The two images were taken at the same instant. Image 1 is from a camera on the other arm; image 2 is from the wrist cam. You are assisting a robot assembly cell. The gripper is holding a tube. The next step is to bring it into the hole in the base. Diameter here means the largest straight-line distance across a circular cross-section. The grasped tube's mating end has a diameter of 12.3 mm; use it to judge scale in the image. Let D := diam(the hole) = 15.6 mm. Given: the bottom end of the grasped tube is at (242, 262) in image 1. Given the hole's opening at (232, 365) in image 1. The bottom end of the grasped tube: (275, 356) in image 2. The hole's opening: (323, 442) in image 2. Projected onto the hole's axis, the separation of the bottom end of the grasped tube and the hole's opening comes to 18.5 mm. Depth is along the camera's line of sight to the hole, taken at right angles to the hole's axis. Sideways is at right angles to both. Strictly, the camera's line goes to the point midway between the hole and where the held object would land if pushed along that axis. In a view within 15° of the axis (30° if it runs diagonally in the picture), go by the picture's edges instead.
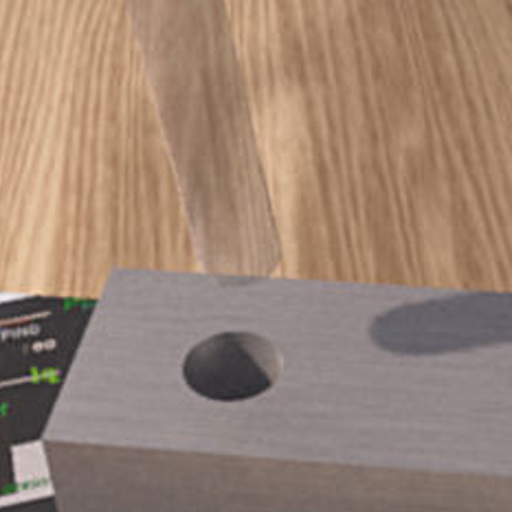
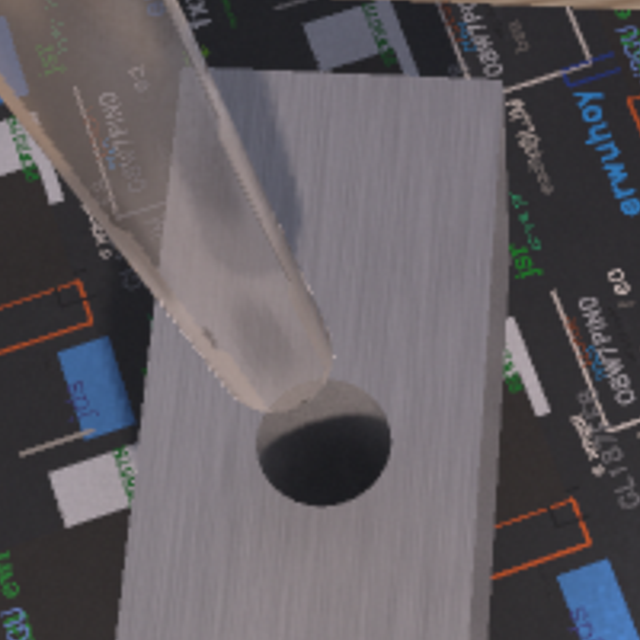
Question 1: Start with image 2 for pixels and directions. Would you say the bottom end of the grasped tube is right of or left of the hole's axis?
Left
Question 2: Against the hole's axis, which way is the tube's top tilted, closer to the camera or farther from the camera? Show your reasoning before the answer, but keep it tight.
If it were straight, the tube would be seen about 25° from end-on
It's seen about 19° from end-on
Its top leans 25 - 19 = 6° closer to the camera, so its leading end points farther from the camera
So: Closer
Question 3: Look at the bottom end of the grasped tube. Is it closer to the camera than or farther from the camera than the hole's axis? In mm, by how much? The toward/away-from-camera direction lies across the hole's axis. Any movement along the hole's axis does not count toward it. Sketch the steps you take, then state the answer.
Image 2: leading end at (275, 356), hole at (323, 442)
Image 1: leading end at (242, 262), hole at (232, 365)
Let g be the gap along the axis, d the offset away from image 2's camera, and s the offset to the right in image 2
s ≈ -1.5 mm
In image 2 it looks 9.9 mm out along the axis: 0.37 g + 0.93 d + 0.01 s = 9.9
In image 1 it looks 14.8 mm out along the axis: 0.72 g + 0.11 d - 0.68 s = 14.8
Solving: g = 18.6 mm, d = 3.2 mm
So: Farther, 3.2 mm
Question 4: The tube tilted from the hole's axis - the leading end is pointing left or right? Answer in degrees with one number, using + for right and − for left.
3
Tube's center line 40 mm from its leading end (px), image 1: (181, 24)
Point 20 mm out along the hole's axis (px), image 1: (222, 265)
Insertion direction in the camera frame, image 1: [0.03, 0.80, 0.60]
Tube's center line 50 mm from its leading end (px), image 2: (155, 157)
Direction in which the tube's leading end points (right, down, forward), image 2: [0.01, 0.11, 0.99]
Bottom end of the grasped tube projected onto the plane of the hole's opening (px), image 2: (302, 422)
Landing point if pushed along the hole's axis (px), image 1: (250, 354)
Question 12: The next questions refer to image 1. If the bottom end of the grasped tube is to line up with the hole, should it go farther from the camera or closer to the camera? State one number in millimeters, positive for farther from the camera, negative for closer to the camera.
-2.0
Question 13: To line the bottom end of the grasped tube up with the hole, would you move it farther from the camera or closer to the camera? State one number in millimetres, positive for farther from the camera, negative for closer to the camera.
-2.0
